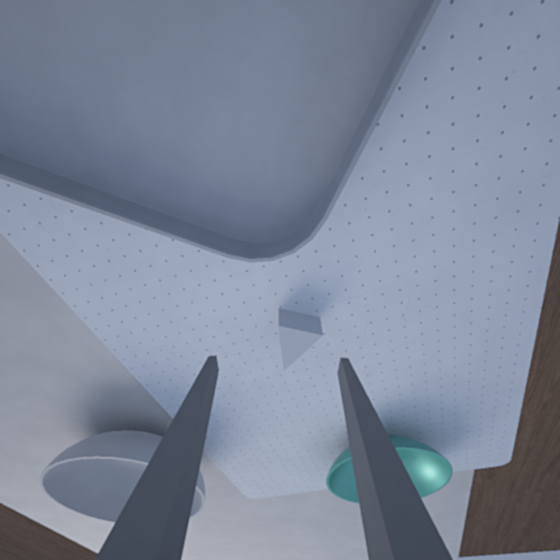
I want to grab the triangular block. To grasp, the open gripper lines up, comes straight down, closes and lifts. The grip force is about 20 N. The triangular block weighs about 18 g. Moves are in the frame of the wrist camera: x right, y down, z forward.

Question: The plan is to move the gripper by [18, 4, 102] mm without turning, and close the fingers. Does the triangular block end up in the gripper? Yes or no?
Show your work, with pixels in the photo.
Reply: Open fingertips: [264, 333] and [335, 334]
Their height above the table: 8 mm
Way in: clear.
The fingers overlap it by 14 mm from their tips.
Width at the pads: 31 mm
Once gripped, the pads press on it about 20° from head-on.
Weight: about 18 g
Center of mass: [294, 335], 2 mm horizontally from the middle of where it's gripped
The pads can hold that.
Answer: Yes

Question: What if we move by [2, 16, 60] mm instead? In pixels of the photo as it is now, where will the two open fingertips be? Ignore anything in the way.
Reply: [239, 360] and [324, 361]

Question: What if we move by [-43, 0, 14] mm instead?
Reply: [146, 355] and [256, 357]

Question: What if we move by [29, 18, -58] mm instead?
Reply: [273, 479] and [476, 482]

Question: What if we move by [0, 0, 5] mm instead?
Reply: [219, 360] and [337, 362]
